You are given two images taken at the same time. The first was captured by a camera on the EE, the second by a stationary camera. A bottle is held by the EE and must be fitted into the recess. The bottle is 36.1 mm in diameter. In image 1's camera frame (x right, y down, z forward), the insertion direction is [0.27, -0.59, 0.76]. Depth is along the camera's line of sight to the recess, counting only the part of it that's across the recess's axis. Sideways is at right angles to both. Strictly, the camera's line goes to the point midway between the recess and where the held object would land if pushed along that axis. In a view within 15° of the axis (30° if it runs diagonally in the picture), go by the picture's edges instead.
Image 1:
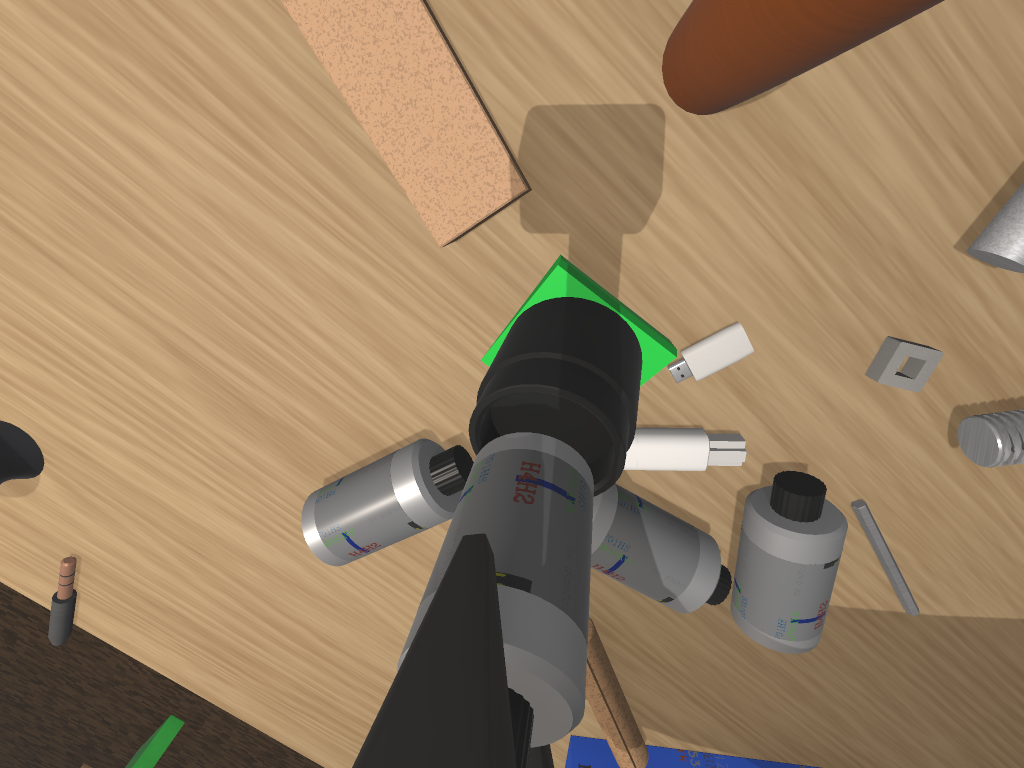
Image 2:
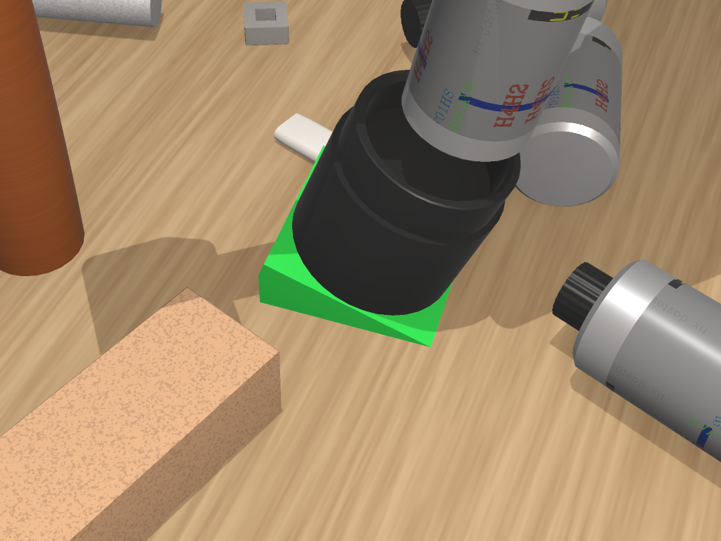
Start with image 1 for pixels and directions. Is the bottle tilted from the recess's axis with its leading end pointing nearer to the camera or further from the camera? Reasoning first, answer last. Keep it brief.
If it were straight, the bottle would be seen about 50° from end-on
It's seen about 43° from end-on
Its tail end leans 50 - 43 = 7° nearer to the camera, so its leading end points further from the camera
=> further
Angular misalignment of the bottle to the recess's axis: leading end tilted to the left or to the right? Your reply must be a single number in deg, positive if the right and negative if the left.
-4
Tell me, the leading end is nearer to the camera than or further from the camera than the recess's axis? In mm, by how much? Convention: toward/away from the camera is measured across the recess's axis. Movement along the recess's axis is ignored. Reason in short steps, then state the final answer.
Image 1: leading end at [532, 477], recess at [543, 449]
Image 2: leading end at [465, 118], recess at [440, 136]
Let g be the gap along the axis, d the offset away from image 1's camera, and s the offset to the right in image 1
s ≈ -0.7 mm
In image 1 it looks 8.9 mm out along the axis: 0.73 g + 0.69 d = 8.9
In image 2 it looks 3.2 mm across the axis (right is positive): 0.86 d - 0.51 s = 3.2
Solving: g = 9.1 mm, d = 3.3 mm
=> 3.3 mm further
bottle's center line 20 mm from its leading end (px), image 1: [522, 528]
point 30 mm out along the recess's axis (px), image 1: [518, 530]
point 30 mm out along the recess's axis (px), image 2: [487, 59]
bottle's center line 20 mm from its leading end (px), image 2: [487, 60]
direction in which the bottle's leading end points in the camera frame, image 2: [-0.21, 0.62, 0.76]
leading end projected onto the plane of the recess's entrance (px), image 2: [451, 139]
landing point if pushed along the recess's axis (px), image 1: [539, 455]
